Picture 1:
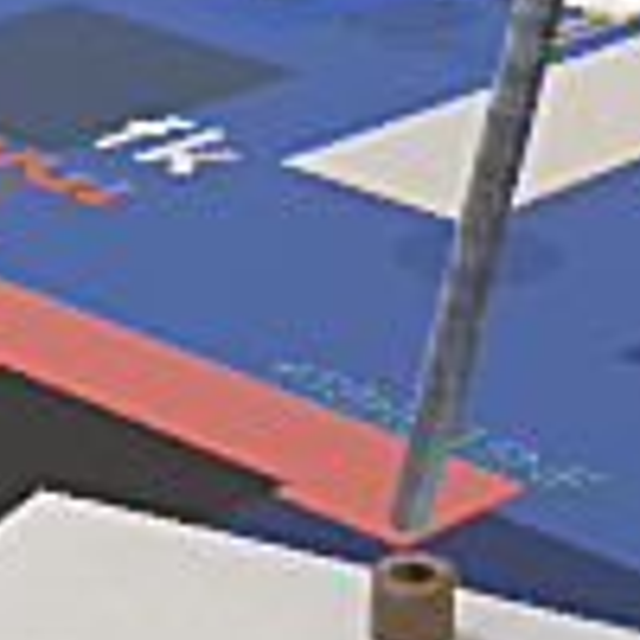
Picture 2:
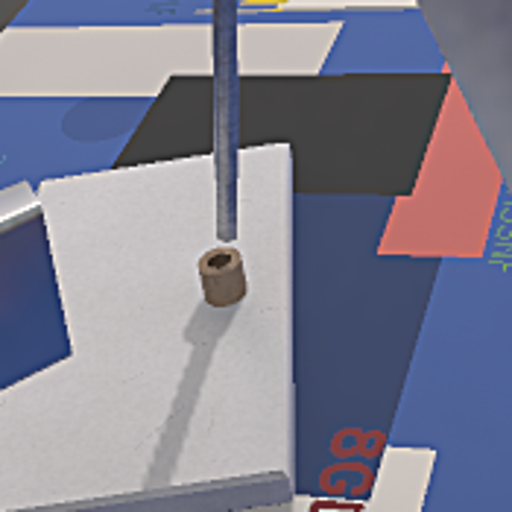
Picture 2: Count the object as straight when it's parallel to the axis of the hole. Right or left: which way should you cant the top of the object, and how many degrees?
Left, 9 degrees

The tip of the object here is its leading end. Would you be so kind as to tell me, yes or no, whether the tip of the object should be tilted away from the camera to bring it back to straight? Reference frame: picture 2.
No

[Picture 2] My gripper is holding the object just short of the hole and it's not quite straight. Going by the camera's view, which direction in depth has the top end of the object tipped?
Toward the camera

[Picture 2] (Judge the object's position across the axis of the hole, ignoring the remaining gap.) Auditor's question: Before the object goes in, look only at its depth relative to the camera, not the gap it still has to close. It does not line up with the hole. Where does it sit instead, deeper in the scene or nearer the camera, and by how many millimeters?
Deeper in the scene, 1 mm

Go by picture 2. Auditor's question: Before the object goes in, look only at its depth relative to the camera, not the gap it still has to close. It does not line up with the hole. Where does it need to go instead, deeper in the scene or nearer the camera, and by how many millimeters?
Nearer the camera, 1 mm

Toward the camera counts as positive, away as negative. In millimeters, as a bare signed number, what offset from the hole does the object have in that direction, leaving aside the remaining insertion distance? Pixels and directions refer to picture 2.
-1

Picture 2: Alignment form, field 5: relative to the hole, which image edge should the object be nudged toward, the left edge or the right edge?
Left edge

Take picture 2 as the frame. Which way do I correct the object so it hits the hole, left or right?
left

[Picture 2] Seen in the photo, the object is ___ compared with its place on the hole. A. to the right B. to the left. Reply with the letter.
A
